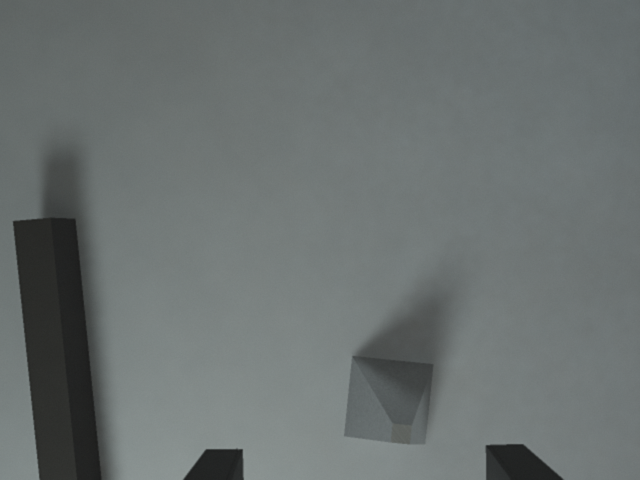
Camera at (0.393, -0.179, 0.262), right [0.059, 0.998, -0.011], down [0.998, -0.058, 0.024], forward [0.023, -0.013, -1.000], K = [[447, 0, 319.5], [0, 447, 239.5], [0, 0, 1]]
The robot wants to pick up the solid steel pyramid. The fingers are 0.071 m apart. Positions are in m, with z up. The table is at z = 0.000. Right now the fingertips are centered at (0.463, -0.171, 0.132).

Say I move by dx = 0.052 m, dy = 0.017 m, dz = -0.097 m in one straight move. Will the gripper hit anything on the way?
No.
